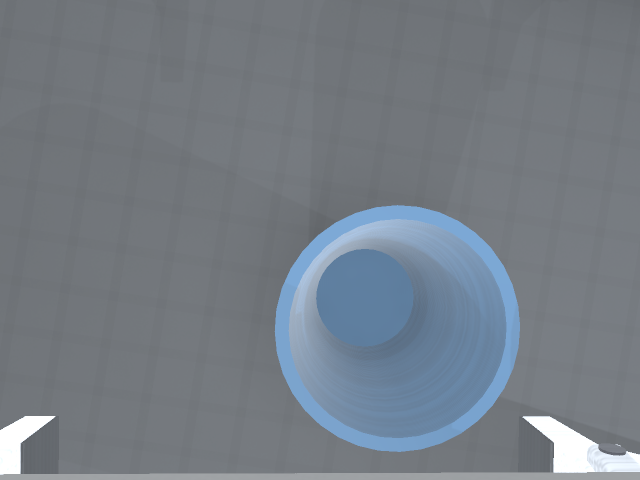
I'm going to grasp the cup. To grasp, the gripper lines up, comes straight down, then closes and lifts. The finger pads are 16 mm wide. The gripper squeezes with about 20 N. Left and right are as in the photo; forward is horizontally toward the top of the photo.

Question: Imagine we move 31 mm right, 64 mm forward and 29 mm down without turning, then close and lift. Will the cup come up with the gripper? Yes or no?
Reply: No
